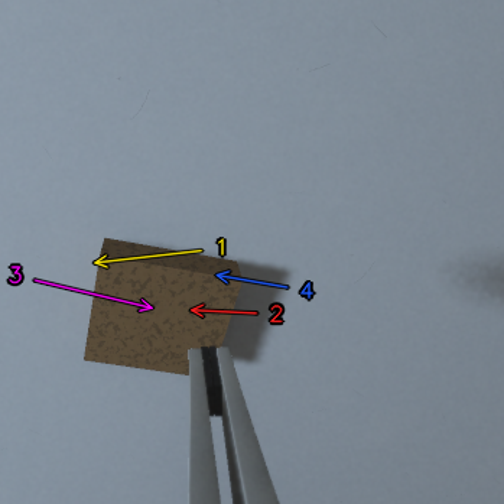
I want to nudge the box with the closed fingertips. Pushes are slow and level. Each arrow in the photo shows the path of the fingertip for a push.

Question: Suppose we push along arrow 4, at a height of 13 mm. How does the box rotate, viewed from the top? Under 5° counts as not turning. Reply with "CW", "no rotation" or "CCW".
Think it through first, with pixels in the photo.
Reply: The push goes from [287, 287] to [216, 275].
In the photo, it goes mostly left.
The center of mass is at [159, 310].
The push's line passes above the center of mass.
Pushing left, above the center of mass, turns it counterclockwise.
Answer: CCW
